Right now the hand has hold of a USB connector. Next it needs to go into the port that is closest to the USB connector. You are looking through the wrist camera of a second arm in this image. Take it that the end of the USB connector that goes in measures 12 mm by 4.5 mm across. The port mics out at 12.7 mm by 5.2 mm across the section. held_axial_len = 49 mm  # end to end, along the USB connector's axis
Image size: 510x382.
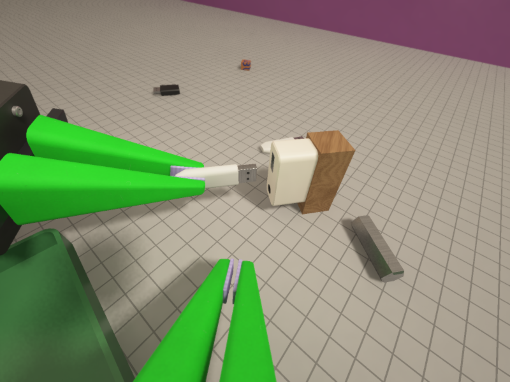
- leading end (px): [256, 172]
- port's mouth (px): [272, 162]
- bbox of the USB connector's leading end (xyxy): [255, 163, 257, 181]
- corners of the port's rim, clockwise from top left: [272, 151], [274, 156], [272, 172], [270, 167]
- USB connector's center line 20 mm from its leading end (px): [225, 176]
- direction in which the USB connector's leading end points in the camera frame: [0.98, -0.12, 0.18]
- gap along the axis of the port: 11.2 mm
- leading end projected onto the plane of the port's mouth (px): [272, 170]
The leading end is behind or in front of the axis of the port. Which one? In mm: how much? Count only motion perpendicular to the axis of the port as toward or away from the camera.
Unclear from this view: probably between 6.0 mm in front and 5.0 mm behind. A closer look or another angle would help.
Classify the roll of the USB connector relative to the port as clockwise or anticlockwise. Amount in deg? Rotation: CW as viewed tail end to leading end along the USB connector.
clockwise, 2°
